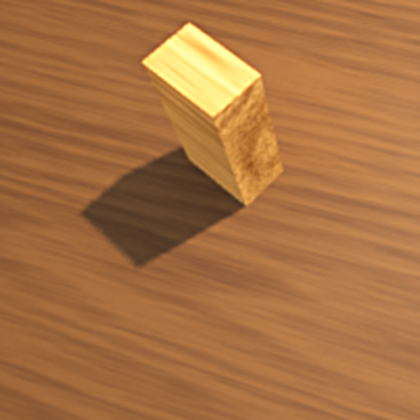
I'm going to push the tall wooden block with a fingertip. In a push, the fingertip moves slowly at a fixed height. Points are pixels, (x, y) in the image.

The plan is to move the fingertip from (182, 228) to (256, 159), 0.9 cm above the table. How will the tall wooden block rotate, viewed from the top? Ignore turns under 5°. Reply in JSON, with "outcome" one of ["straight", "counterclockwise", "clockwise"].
{"outcome": "counterclockwise"}
